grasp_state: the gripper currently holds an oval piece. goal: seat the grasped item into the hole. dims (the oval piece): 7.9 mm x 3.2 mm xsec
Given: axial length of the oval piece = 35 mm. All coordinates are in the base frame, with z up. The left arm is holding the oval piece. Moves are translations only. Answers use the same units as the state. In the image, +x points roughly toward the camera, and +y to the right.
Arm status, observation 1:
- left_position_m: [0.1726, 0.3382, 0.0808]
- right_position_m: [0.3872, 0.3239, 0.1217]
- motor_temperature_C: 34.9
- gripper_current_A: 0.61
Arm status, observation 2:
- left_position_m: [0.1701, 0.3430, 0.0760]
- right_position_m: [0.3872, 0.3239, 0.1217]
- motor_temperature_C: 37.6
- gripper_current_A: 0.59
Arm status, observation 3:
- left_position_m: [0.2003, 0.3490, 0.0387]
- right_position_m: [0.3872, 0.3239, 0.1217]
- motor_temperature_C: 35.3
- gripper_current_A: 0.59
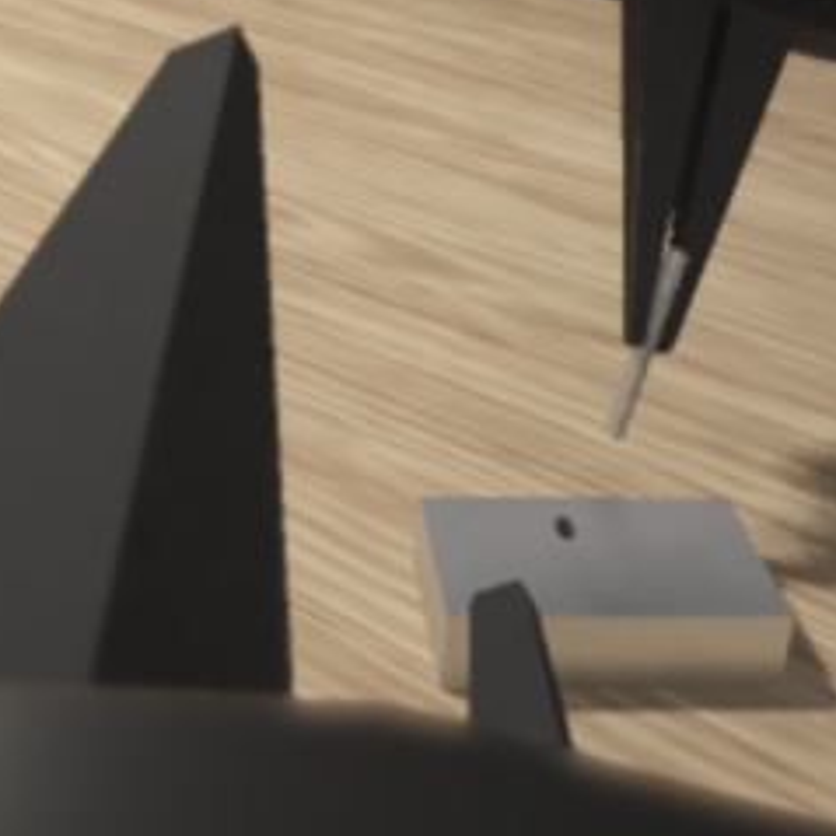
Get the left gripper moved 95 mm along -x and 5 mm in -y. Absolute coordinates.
[0.1053, 0.3440, 0.0387]
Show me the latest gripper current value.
0.59 A
